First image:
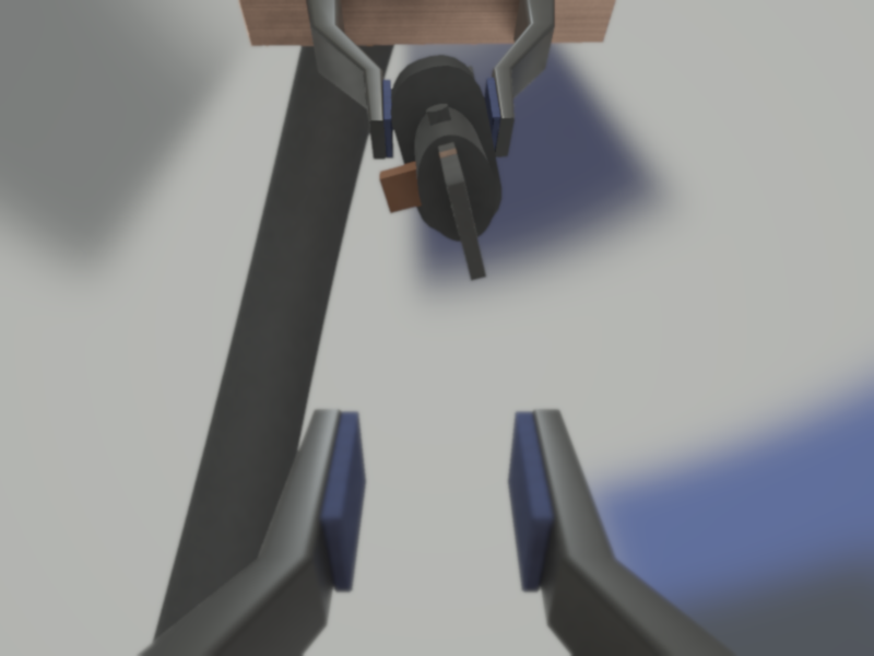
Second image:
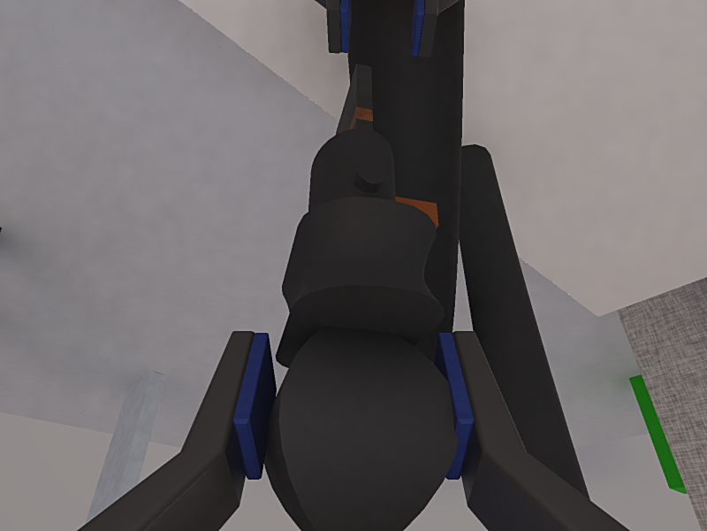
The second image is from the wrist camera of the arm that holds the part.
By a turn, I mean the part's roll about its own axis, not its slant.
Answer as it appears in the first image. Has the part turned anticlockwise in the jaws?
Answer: Yes
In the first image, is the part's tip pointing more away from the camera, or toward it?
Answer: Toward
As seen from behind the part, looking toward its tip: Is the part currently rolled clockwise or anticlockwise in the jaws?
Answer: Clockwise
